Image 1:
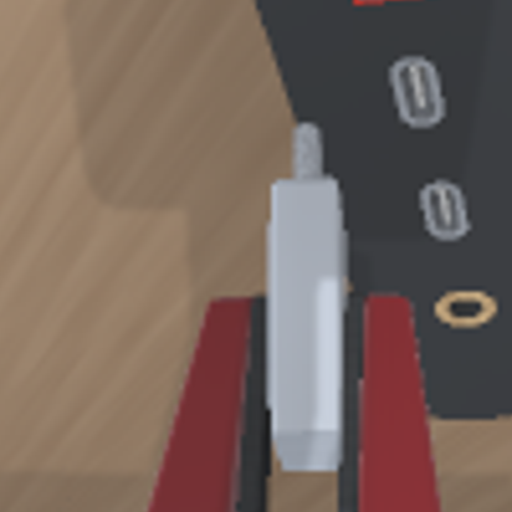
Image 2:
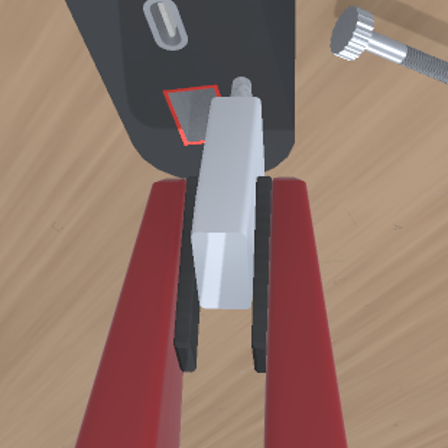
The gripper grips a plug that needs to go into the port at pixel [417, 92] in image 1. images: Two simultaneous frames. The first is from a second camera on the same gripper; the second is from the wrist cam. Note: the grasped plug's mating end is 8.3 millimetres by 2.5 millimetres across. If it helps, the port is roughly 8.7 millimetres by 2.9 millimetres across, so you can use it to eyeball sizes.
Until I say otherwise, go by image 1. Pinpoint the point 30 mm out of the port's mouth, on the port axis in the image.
(421, 332)
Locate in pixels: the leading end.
(308, 143)
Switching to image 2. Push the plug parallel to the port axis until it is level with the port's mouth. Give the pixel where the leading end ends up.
(245, 43)
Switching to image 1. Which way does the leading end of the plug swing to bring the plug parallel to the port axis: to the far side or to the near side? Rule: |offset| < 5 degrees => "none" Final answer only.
Far side
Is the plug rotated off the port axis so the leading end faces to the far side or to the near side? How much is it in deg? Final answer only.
Near side, 12 degrees
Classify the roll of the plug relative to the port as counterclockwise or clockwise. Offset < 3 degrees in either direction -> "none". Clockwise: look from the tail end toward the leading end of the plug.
Clockwise
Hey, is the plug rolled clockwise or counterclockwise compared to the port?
Clockwise
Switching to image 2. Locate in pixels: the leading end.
(243, 100)
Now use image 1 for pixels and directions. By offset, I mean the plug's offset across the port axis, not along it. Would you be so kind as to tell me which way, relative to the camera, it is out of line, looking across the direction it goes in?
Toward the camera
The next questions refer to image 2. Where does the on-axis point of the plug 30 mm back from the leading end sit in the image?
(222, 264)
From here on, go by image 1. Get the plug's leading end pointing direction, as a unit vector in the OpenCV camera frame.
[0.00, -0.91, 0.41]
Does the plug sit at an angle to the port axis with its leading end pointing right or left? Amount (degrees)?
Left, 2 degrees
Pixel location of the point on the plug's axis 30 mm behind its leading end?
(310, 439)
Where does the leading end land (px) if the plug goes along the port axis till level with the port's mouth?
(312, 67)
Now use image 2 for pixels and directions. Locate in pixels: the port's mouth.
(165, 24)
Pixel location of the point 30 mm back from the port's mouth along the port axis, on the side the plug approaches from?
(146, 202)
